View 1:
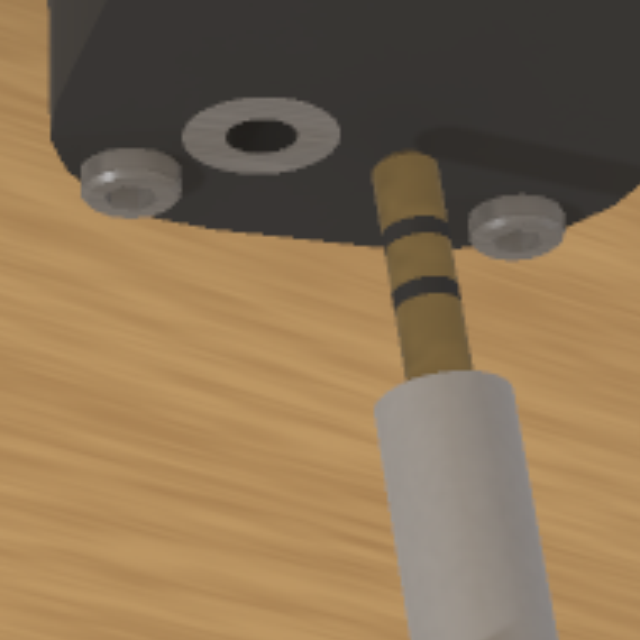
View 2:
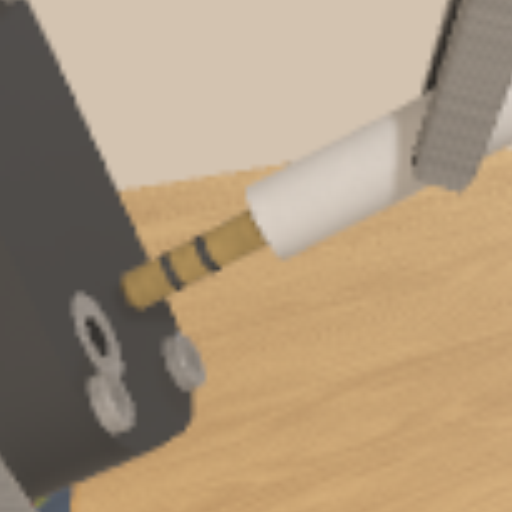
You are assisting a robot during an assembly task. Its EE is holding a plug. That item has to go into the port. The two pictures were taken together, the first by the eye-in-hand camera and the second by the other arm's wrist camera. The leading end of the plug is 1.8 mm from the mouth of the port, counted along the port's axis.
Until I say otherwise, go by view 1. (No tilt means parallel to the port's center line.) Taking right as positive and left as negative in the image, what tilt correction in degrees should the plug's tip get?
5°

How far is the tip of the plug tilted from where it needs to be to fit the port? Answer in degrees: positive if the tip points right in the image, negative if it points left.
-5°

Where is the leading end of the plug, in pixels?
(403, 161)

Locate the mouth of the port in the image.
(261, 135)

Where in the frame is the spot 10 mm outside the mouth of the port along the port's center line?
(269, 308)

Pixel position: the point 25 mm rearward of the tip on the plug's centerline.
(478, 602)

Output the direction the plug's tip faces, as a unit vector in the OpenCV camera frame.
[-0.17, -0.91, 0.38]

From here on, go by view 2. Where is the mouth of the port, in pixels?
(97, 337)

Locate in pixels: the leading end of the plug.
(128, 294)

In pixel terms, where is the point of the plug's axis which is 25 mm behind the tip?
(377, 165)

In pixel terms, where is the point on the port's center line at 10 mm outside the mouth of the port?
(197, 292)

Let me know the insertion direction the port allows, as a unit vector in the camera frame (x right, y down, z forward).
[-0.83, 0.42, 0.38]

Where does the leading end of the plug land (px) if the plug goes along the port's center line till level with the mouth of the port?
(110, 302)

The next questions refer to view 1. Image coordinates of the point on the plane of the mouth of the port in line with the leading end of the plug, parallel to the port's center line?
(401, 131)

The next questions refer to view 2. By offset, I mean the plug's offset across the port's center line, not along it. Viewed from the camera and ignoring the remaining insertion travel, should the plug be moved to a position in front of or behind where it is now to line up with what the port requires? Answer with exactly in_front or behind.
in_front
